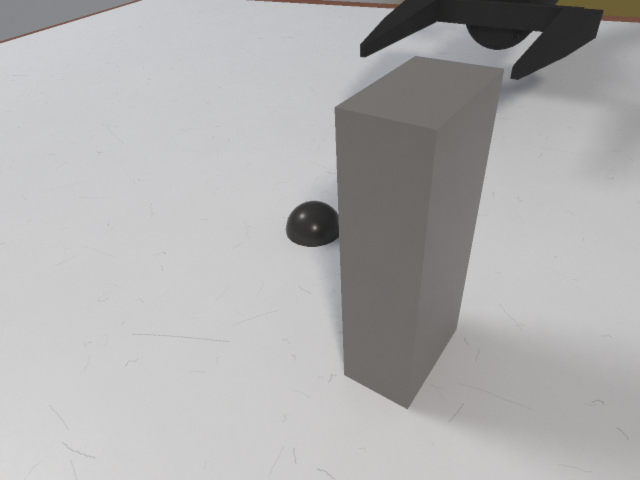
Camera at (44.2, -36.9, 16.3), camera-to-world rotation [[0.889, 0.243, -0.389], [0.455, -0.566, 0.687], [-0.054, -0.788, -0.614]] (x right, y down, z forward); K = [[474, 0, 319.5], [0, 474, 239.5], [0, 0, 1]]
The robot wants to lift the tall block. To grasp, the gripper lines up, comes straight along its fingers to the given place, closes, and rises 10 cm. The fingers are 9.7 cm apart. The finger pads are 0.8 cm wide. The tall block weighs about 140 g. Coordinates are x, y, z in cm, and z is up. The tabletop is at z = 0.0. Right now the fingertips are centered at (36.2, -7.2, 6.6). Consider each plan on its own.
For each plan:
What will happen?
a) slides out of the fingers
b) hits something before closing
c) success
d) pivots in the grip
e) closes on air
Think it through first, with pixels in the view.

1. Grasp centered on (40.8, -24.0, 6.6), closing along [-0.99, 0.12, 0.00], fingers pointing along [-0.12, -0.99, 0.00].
Open fingertips: (304, 189) and (573, 274)
Their height above the table: 6.6 cm
Way in: clear.
The fingers overlap it by 2.3 cm from their tips.
Width at the pads: 2.9 cm
Once gripped, the pads press on it head-on.
Weight: about 140 g
Center of mass: (411, 246)
The pads can hold that.
Answer: c

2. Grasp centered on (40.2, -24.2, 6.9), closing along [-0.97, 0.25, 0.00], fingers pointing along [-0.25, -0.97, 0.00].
Open fingertips: (298, 176) and (545, 280)
Their height above the table: 6.9 cm
Way in: clear.
The fingers overlap it by 2.7 cm from their tips.
Width at the pads: 3.0 cm
Once gripped, the pads press on it head-on.
Weight: about 140 g
Center of mass: (411, 246)
The pads can hold that.
Answer: c

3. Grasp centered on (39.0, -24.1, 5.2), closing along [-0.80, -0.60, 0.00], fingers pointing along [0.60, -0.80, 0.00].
Open fingertips: (239, 266) and (492, 228)
Their height above the table: 5.2 cm
Way in: clear.
The fingers overlap it by 1.7 cm from their tips.
They meet a corner or a slope.
That's too steep for friction to hold.
Answer: a

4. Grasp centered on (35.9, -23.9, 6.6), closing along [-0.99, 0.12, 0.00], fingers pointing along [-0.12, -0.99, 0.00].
Open fingertips: (206, 165) and (414, 232)
Their height above the table: 6.6 cm
Way in: a finger hits the tall block at (445, 188).
Answer: b
